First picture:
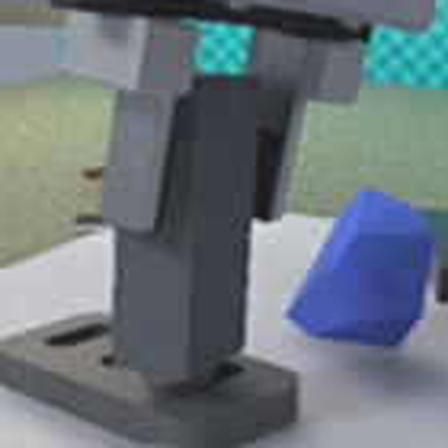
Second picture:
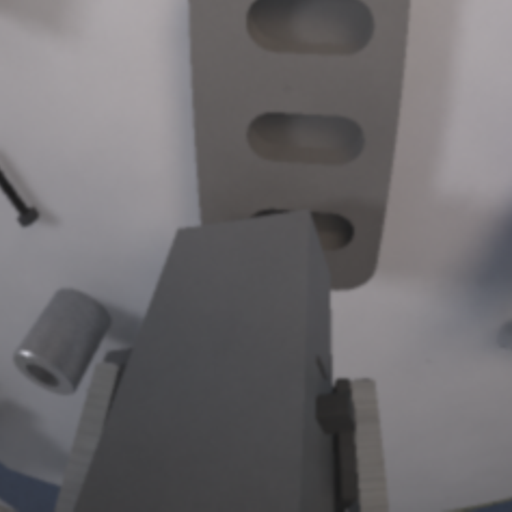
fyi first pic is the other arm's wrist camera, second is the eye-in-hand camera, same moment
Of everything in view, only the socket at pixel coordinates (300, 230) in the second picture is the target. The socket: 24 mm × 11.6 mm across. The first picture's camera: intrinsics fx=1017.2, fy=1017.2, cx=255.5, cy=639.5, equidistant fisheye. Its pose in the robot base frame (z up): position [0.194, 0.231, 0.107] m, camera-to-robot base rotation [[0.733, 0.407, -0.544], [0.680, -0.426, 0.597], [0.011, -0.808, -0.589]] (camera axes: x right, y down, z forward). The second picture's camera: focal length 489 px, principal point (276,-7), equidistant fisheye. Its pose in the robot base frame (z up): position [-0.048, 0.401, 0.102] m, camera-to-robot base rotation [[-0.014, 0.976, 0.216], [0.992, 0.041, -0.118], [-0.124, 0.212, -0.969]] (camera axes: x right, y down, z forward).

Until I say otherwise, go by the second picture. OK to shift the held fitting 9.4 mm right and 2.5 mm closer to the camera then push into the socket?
No. Tilt the held fitting's rear end 3° left, pivoting on its tip. Twist it 16° clockwise, as seen from its rear end. Then make that move, and slide it straight in.
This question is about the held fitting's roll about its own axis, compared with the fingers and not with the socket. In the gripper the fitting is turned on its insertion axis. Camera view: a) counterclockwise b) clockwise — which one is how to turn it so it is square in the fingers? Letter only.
b
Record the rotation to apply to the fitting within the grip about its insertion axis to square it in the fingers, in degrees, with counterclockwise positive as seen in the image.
-16°
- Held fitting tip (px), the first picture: (180,385)
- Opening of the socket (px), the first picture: (204,376)
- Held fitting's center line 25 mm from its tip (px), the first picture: (183,284)
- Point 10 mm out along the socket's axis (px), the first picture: (204,338)
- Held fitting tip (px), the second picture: (258,233)
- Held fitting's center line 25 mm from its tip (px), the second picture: (245,315)
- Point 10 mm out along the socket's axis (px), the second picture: (296,260)
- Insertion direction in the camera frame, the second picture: [0.12, -0.21, 0.97]
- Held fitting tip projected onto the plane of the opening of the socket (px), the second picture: (258,231)
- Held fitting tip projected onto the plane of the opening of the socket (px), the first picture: (180,387)
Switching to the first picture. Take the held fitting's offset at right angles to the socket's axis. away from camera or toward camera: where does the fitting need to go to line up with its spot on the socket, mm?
away from camera, 7.6 mm
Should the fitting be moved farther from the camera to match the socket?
Yes
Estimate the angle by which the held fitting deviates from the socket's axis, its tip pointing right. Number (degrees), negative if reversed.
-3
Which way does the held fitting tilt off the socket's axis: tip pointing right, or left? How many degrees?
3° left
